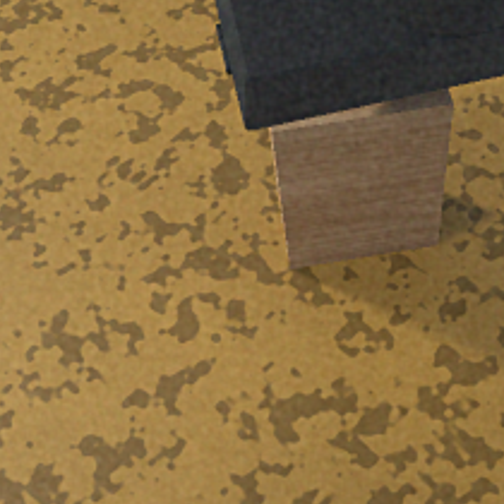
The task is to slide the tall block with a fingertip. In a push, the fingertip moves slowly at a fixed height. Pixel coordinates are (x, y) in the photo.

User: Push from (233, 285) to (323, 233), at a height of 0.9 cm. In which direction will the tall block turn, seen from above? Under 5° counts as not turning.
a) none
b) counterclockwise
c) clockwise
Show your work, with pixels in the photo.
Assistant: In the photo, it goes mostly right.
The center of mass is at (356, 161). Projected to the push's height, it's at (357, 213).
The push's line passes through the center of mass.
Pushing right, through the center of mass, slides it with almost no turn.
Answer: a
